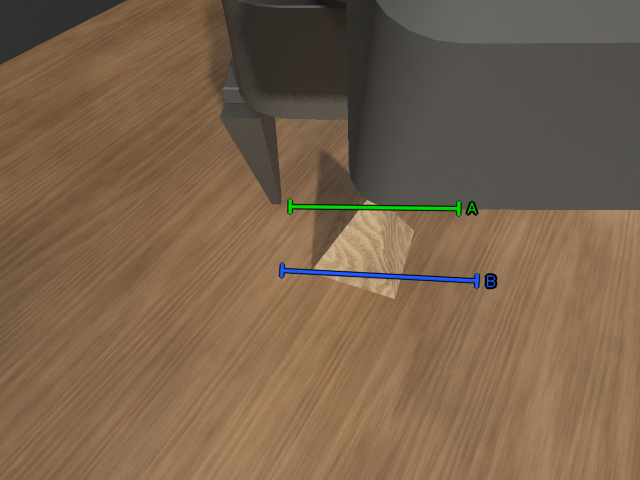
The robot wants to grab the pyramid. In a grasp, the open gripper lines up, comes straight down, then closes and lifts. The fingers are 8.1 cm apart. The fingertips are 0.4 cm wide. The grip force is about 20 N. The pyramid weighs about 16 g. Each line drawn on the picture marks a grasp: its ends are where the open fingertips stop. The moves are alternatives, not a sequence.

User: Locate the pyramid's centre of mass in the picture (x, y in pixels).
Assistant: [366, 238]

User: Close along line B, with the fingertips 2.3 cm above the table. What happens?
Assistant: The fingers miss it, and close on air.

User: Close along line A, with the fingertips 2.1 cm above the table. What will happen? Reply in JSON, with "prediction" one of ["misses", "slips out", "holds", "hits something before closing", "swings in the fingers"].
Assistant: {"prediction": "slips out"}
